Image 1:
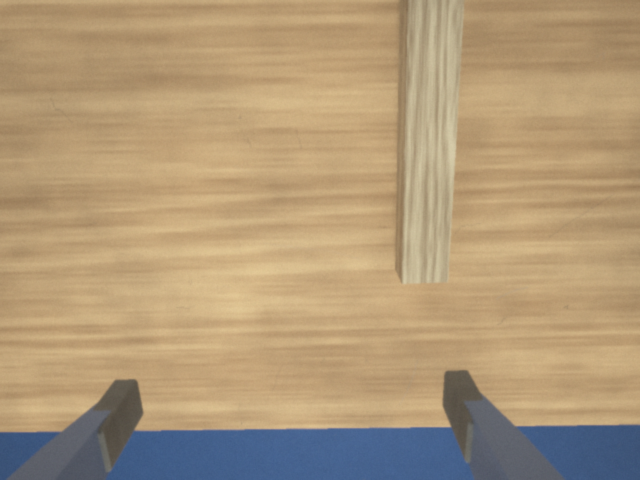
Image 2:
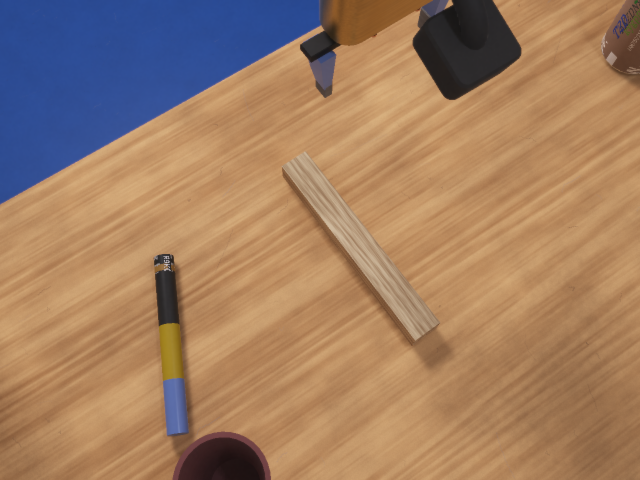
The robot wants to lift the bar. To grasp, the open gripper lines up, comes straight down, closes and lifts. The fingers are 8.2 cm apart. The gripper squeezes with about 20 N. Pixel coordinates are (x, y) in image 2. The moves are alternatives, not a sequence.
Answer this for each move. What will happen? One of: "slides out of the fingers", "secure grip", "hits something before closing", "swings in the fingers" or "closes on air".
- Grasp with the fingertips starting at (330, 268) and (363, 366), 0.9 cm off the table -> closes on air
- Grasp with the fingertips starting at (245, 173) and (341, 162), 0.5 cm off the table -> slides out of the fingers
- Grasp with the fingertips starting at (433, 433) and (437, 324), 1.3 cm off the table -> hits something before closing
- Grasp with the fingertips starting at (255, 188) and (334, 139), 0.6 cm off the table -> secure grip
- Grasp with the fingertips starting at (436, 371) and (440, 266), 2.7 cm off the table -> closes on air
